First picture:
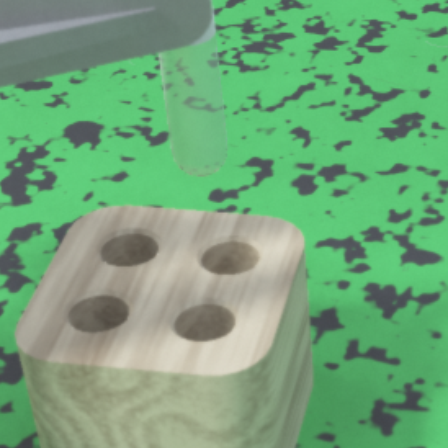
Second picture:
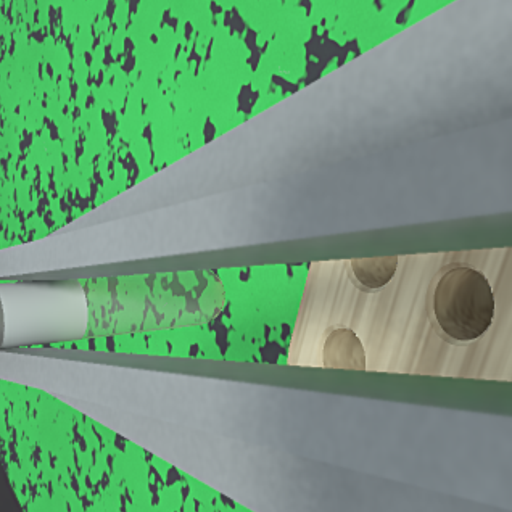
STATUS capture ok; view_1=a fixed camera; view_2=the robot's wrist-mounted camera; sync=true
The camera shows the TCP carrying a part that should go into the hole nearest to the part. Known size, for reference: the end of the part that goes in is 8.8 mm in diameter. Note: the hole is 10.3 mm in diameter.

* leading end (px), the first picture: x=202, y=172
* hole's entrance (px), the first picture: x=204, y=319
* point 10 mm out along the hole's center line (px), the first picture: x=198, y=271
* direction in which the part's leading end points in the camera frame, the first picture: [0.01, 0.79, 0.61]
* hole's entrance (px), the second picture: x=369, y=255
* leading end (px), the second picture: x=219, y=293
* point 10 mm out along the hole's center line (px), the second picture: x=318, y=257
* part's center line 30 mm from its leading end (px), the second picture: x=35, y=312
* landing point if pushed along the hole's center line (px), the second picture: x=356, y=285
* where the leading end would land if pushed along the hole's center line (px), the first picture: x=217, y=300
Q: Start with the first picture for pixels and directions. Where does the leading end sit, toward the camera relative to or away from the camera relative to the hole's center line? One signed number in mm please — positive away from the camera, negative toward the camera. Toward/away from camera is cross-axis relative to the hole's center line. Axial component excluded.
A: 4.9
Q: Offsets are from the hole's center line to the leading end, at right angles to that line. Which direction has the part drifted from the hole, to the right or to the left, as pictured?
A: It has drifted to the right.
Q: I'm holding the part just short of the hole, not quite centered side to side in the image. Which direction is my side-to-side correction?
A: Leftward.
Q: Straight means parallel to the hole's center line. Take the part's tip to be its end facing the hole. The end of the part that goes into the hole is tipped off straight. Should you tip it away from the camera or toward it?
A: away
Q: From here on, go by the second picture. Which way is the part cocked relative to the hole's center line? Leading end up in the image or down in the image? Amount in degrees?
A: up, 2°
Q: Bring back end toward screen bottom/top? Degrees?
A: Toward screen top, 2°
